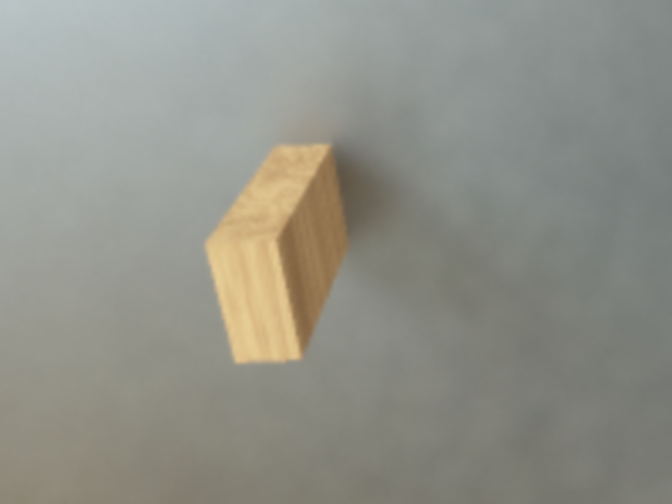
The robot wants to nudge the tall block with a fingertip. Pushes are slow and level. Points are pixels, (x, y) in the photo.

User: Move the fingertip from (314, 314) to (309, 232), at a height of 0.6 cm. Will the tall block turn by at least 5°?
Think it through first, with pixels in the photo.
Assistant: In the photo, it goes mostly up.
The center of mass is at (287, 245). Projected to the push's height, it's at (308, 206).
The push's line passes through the center of mass.
Pushing up, through the center of mass, slides it with almost no turn.
Answer: No
